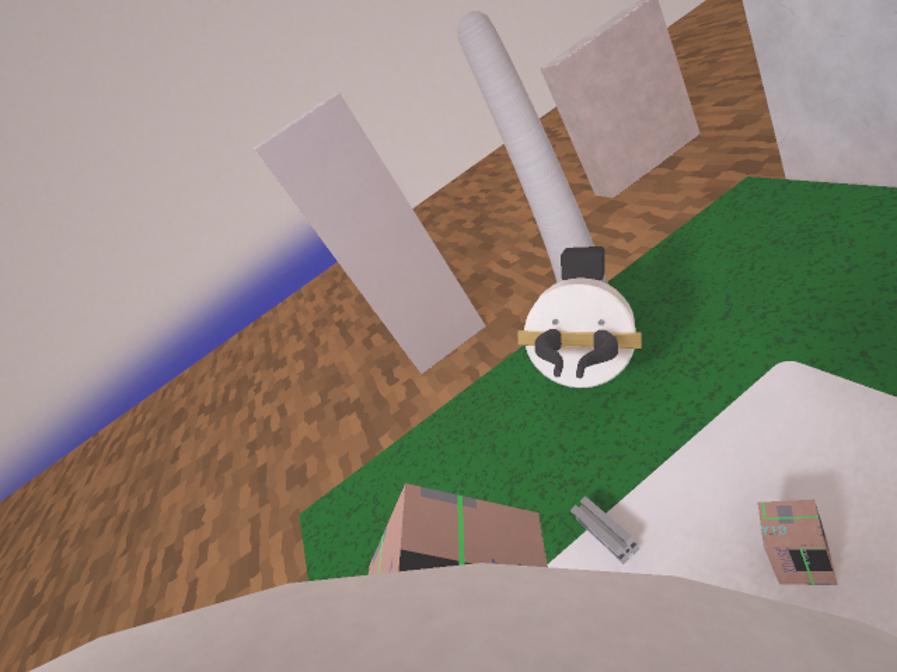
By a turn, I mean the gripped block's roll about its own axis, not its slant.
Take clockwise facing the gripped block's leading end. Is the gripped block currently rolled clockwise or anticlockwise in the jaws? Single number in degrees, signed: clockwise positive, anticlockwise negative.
-19

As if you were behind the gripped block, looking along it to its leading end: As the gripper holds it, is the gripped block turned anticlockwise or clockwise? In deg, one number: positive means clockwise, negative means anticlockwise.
19
